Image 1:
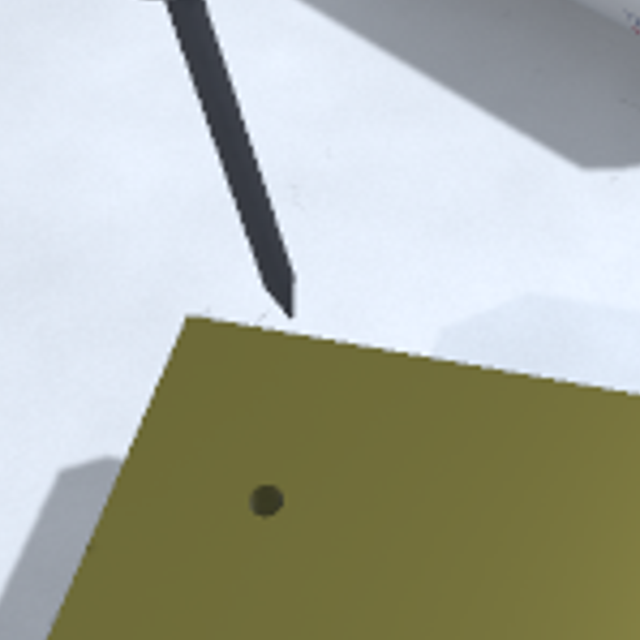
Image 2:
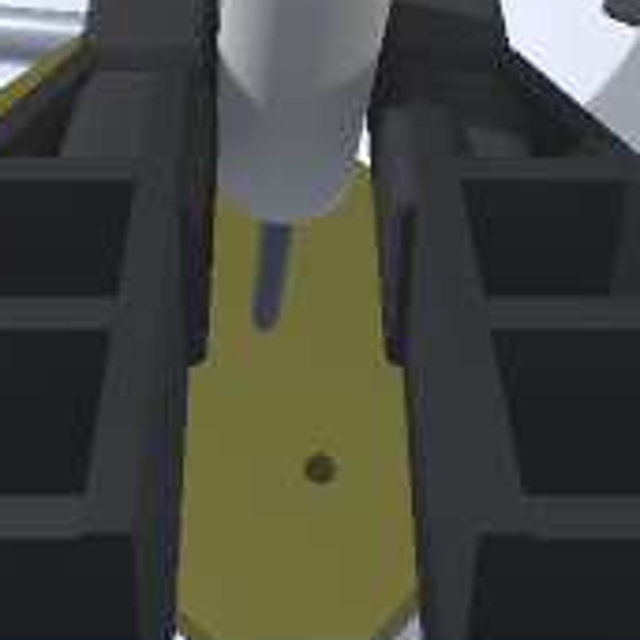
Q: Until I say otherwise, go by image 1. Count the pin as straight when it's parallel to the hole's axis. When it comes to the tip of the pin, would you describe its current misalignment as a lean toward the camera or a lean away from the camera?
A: Toward

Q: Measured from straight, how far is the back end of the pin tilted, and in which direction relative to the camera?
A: 12.6°, away from the camera

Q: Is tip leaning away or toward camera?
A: toward

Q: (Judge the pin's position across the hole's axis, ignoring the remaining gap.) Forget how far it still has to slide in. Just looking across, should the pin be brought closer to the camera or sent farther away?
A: closer

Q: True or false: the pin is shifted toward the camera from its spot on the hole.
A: False

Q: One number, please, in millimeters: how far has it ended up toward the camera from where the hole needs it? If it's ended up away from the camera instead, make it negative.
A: -2.6 mm

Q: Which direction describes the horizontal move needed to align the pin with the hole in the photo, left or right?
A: Left

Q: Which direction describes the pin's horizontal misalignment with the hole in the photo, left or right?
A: Right

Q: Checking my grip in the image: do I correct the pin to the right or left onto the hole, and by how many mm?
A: Left, 5.4 mm

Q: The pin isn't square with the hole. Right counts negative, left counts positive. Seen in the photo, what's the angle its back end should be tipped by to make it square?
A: -7.9°
